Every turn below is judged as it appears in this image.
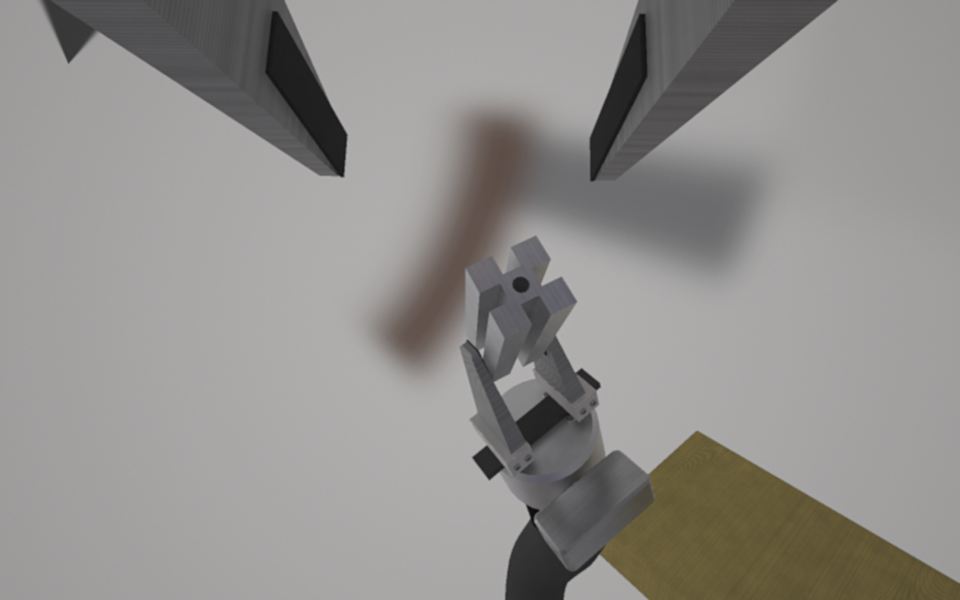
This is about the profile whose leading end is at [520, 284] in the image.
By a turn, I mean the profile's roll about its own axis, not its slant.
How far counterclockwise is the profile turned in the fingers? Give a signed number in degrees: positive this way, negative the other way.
-10.4
